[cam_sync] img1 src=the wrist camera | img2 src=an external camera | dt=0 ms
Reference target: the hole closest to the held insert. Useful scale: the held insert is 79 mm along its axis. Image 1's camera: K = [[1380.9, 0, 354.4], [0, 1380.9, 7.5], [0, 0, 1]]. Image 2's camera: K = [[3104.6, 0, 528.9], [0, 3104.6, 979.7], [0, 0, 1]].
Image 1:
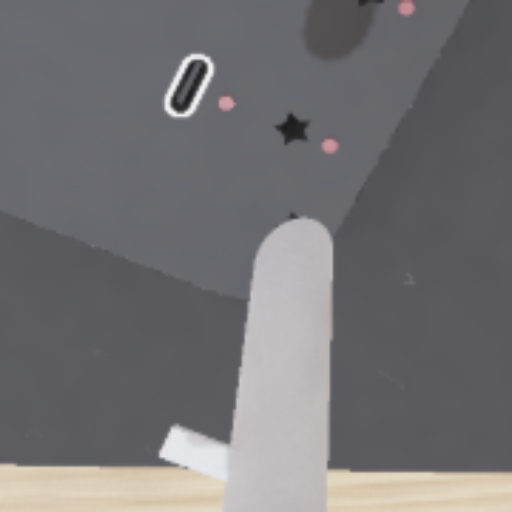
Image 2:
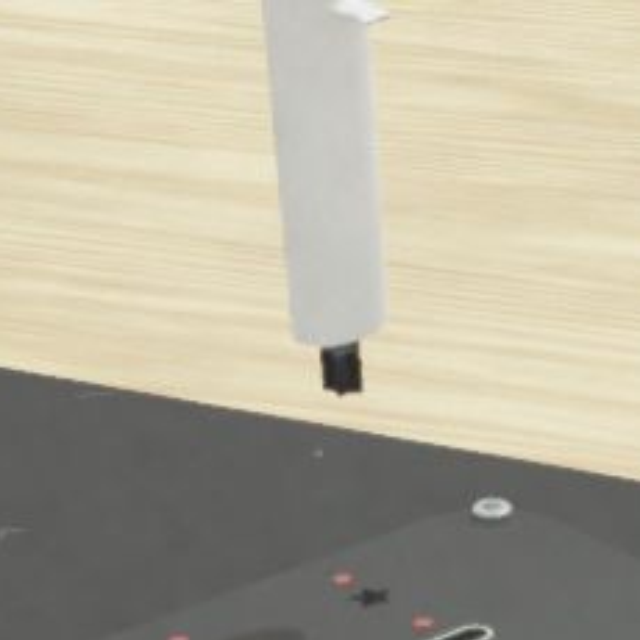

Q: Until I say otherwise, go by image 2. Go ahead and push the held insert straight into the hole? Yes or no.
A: No. Swing the held insert's back end 4.1° farther from the camera, pivoting on its leading end. Move the held insert 1 mm right and 1 mm farther from the camera. Then guide it straight in.
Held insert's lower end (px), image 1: (295, 228)
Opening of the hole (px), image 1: (293, 129)
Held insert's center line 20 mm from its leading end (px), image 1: (288, 326)
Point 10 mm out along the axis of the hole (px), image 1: (292, 168)
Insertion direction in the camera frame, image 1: [-0.03, -0.42, 0.91]
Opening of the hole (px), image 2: (371, 597)
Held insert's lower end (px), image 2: (345, 388)
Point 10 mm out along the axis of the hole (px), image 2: (365, 516)
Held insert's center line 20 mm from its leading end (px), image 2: (331, 215)
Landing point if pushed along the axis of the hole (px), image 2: (360, 602)
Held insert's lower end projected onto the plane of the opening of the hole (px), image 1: (297, 119)
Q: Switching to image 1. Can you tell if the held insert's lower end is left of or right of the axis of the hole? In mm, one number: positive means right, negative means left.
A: 1
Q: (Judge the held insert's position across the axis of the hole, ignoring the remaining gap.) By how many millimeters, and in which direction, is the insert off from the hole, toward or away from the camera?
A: 2 mm toward the camera
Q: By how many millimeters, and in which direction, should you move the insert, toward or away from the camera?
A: 2 mm away from the camera
